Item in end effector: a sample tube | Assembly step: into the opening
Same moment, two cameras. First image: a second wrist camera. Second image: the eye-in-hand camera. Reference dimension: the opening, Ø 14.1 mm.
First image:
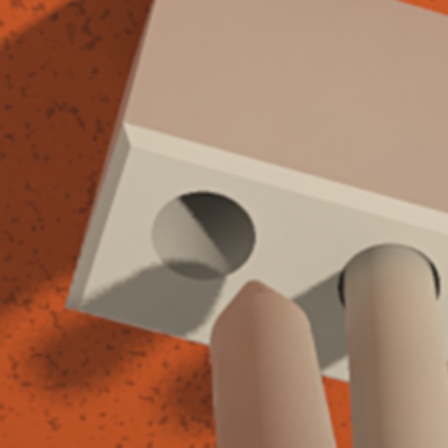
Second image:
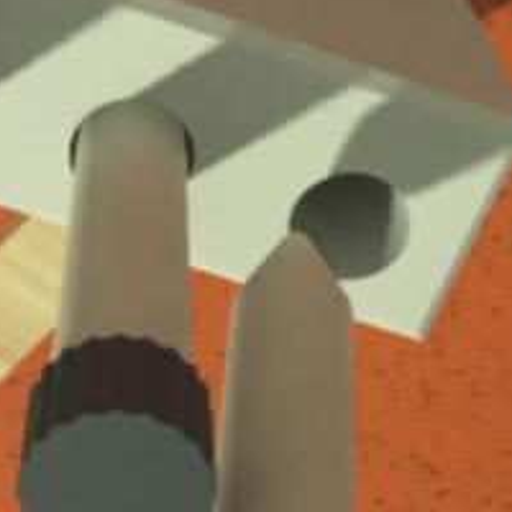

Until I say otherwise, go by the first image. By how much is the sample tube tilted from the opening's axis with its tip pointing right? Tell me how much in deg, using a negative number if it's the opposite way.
-6
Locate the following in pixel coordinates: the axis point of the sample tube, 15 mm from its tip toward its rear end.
(263, 359)
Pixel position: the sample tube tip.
(253, 290)
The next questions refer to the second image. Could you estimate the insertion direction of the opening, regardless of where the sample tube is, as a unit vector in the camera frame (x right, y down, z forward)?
[0.00, -0.32, 0.95]
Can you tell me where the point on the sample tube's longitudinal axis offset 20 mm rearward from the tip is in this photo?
(288, 381)
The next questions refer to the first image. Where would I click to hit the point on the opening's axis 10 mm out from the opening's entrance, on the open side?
(197, 284)
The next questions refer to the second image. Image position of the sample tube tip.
(295, 243)
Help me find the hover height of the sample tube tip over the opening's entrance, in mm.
7.8
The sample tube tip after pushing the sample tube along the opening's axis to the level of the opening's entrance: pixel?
(289, 204)
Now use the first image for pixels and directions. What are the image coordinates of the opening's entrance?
(203, 236)
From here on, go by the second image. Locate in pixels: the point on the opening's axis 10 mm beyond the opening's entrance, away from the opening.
(361, 278)
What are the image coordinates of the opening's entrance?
(349, 227)
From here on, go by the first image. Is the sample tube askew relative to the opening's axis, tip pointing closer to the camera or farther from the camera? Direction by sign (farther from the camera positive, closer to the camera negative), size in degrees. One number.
8
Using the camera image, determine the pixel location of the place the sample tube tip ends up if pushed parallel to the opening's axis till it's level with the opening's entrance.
(255, 252)
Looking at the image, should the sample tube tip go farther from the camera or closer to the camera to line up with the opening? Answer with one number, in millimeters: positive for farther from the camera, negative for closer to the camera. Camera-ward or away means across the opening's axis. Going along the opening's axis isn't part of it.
-2.0
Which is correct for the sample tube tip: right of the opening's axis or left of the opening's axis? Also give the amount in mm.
7.2 mm right
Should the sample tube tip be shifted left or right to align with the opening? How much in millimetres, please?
7.2 mm left
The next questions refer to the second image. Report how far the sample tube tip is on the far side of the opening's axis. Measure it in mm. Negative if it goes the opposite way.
-4.3
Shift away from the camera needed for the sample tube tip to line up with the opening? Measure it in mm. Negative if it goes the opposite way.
4.3
